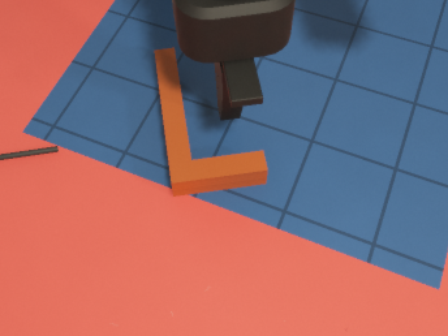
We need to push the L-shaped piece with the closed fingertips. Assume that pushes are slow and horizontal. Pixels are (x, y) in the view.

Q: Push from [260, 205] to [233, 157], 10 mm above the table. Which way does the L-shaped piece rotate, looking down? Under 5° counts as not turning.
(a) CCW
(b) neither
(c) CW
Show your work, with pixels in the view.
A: In the view, it goes mostly up.
The center of mass is at [189, 133].
The push's line passes right of the center of mass.
Pushing up, right of the center of mass, turns it counterclockwise.
Answer: a
